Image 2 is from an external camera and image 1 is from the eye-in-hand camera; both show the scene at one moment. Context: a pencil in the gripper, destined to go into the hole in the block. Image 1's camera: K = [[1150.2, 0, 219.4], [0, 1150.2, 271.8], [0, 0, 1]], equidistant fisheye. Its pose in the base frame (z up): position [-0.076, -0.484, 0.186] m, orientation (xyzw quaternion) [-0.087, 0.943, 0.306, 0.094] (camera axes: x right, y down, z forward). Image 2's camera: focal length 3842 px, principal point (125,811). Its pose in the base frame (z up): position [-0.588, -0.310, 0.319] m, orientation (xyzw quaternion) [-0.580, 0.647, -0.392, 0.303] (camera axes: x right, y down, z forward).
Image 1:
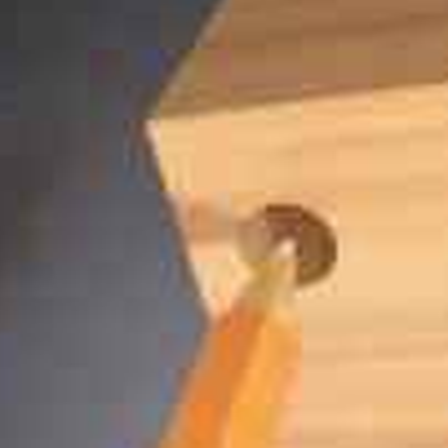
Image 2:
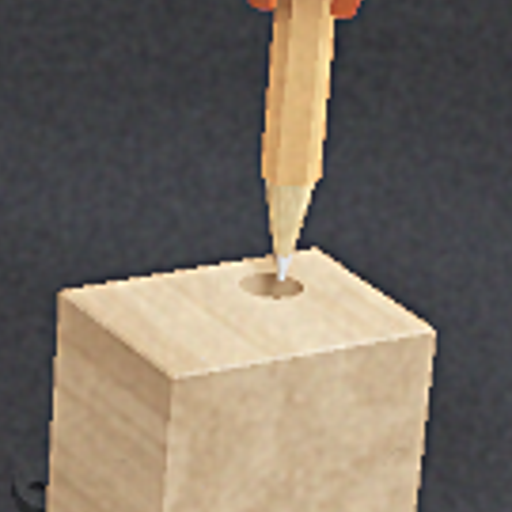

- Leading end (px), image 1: (288,242)
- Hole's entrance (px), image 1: (287,246)
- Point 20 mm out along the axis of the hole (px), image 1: (241,382)
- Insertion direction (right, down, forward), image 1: [0.23, -0.56, 0.80]
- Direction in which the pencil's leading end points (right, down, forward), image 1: [0.23, -0.56, 0.80]
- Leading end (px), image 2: (280,278)
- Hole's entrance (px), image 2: (271,285)
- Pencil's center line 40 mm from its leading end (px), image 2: (304,18)
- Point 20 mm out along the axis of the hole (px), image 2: (282,158)
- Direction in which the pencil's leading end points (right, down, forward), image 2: [-0.06, 0.86, 0.51]
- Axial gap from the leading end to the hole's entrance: 1.1 mm
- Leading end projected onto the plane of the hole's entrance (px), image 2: (280,286)
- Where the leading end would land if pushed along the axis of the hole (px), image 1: (290,235)

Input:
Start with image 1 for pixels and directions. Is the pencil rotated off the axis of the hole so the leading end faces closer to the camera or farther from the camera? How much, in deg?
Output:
0°

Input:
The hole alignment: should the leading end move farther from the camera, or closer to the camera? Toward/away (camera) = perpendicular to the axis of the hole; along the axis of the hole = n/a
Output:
Farther

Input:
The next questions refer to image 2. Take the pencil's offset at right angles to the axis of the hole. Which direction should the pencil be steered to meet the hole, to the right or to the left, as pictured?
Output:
It should be steered to the left.

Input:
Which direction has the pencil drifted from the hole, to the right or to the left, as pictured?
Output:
It has drifted to the right.
